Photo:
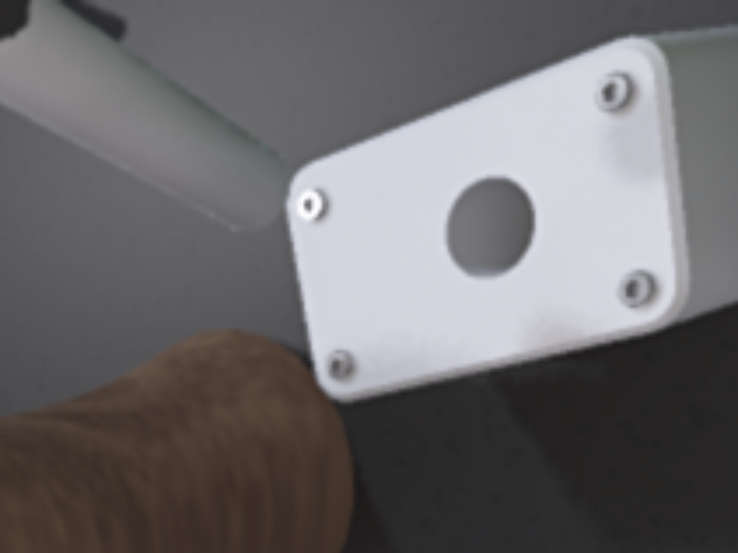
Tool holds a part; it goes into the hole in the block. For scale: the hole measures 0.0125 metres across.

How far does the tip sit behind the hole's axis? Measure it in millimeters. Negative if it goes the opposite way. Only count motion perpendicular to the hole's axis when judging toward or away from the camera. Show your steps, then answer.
Tip at (257, 192), hole at (489, 228)
Gap along the axis ≈ 33.2 mm
Pushed straight in, it lands at (408, 165)
Its miss has a component of 78.8 px away from the viewer
Scale that way ≈ 7.06 px/mm
Offset = 78.8 / 7.06 = 11.2 mm
=> 11.2
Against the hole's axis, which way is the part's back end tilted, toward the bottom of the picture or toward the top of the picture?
up
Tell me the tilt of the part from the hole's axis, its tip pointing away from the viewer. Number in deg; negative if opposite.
17
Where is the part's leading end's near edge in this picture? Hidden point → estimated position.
(290, 188)
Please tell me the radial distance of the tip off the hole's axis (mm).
14.8 mm
